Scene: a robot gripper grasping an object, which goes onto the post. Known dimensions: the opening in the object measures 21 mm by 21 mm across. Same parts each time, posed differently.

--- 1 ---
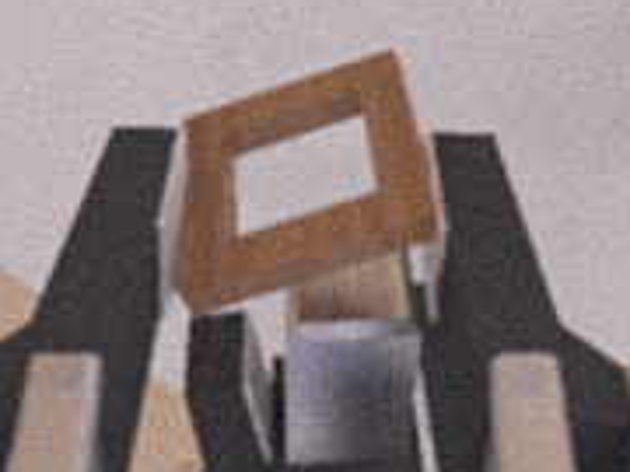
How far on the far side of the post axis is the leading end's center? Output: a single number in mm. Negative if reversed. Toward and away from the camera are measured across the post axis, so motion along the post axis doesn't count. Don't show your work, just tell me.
-1

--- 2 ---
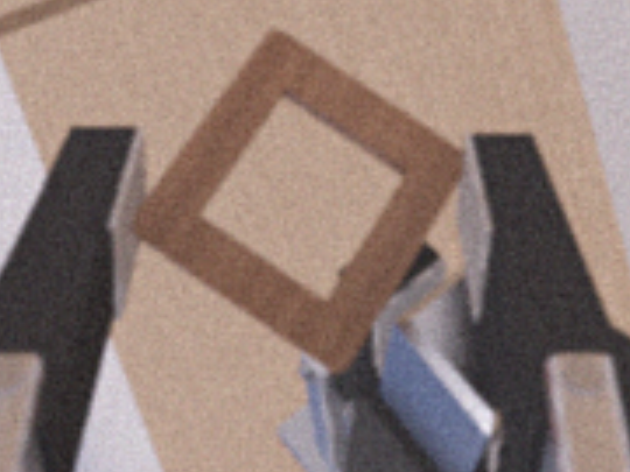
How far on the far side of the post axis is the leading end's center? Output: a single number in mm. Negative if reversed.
10

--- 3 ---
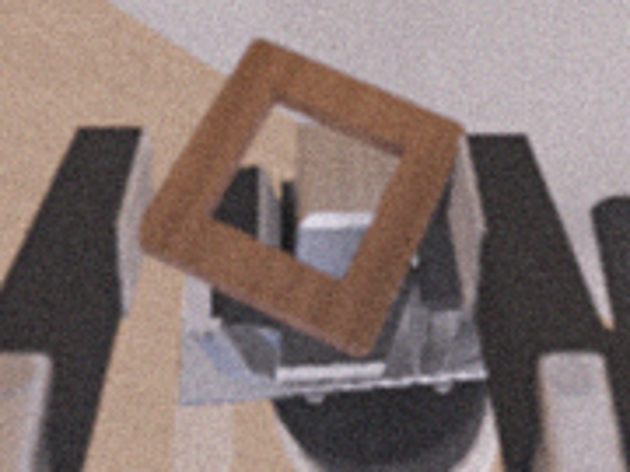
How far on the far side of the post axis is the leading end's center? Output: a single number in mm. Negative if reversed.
-17

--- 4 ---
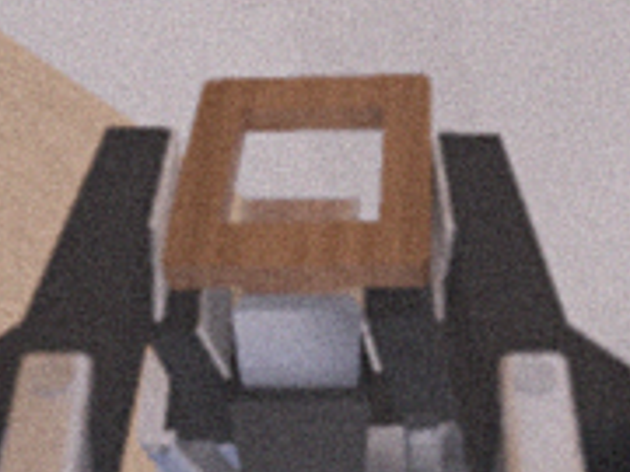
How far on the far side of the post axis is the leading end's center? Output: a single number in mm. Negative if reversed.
-2

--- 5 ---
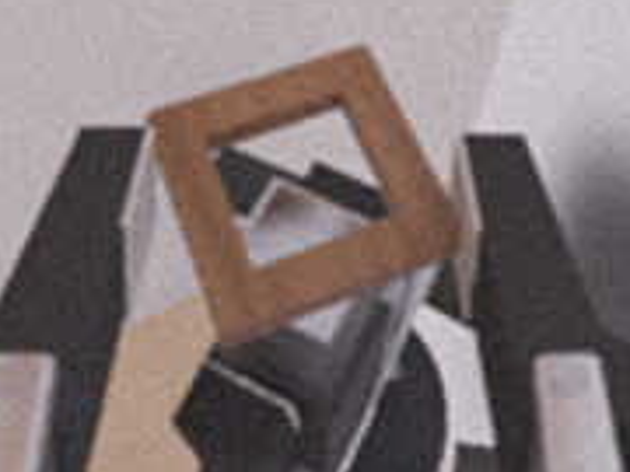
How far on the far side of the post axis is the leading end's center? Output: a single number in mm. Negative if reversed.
3

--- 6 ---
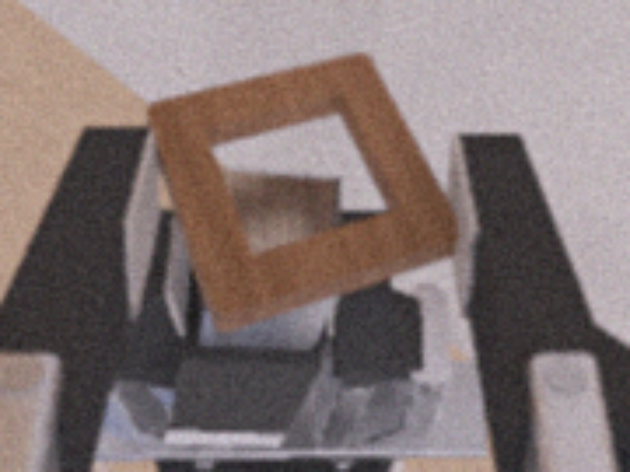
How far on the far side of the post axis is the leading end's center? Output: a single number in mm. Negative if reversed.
-3

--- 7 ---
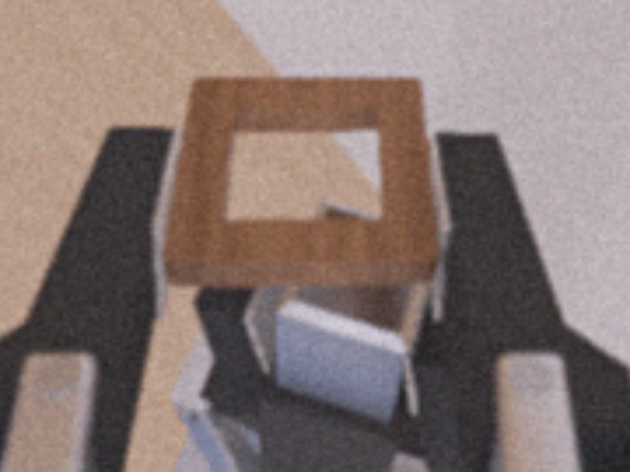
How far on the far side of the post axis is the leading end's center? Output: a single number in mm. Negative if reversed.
4

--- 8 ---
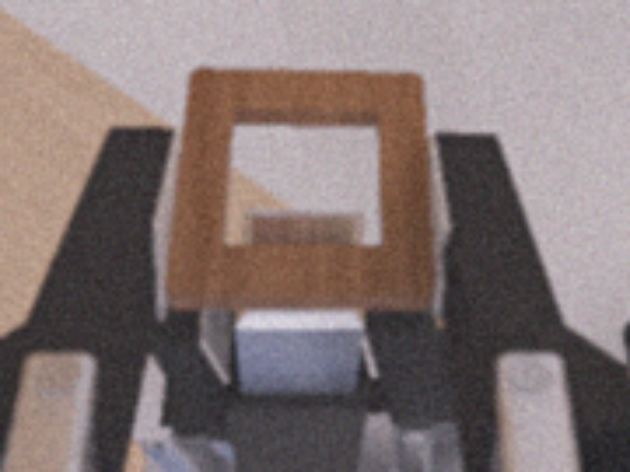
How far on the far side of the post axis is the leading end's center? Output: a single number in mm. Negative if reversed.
0
